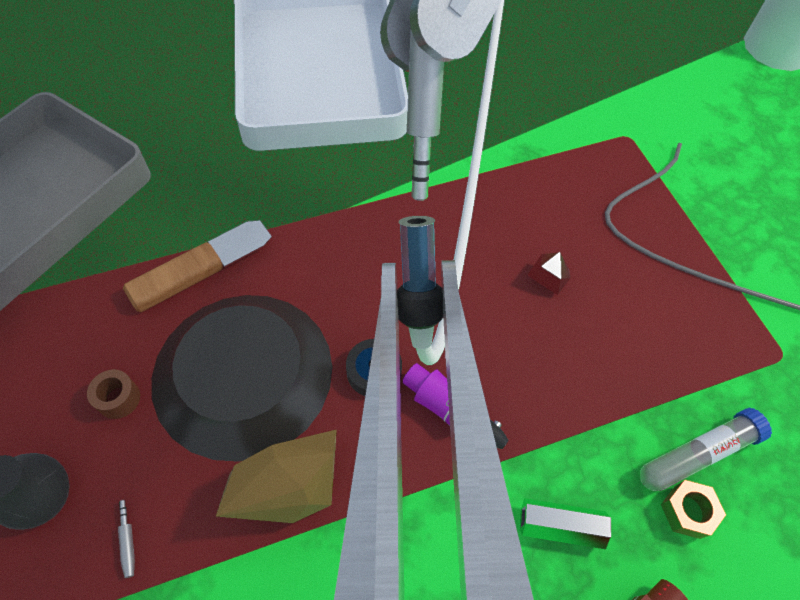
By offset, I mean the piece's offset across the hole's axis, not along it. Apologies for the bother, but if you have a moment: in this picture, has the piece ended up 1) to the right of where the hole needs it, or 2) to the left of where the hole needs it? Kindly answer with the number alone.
1

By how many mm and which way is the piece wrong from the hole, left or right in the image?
0.8 mm right

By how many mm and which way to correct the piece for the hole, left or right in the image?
0.8 mm left

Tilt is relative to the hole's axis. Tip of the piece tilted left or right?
Left

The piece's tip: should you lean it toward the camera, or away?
toward

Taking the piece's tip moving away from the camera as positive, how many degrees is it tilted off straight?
5°
